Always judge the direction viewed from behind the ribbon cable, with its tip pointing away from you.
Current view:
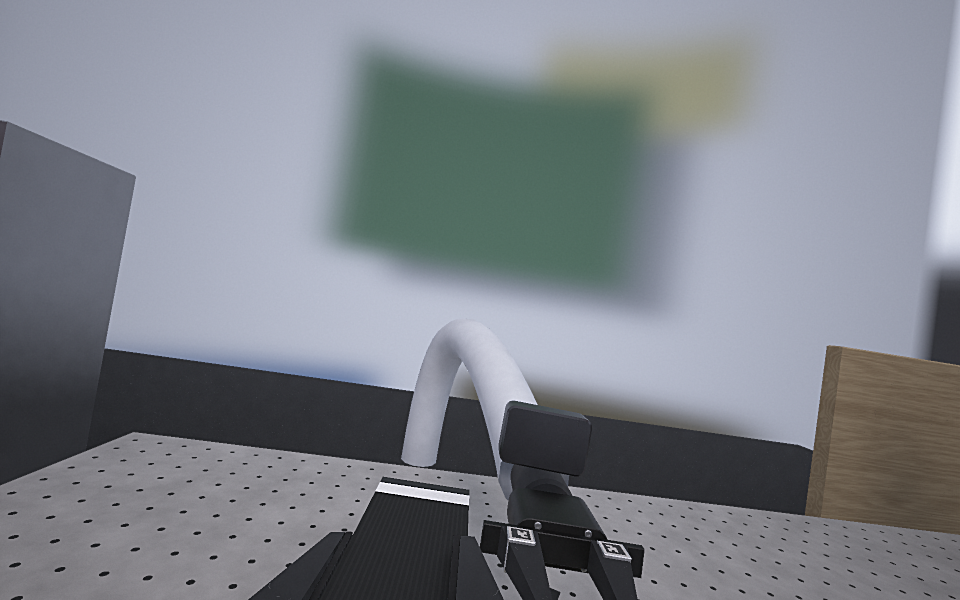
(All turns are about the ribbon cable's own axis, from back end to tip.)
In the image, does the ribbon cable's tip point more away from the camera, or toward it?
Away
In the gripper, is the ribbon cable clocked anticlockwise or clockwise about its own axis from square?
Clockwise
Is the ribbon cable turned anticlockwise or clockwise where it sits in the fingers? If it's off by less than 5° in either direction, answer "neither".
Clockwise
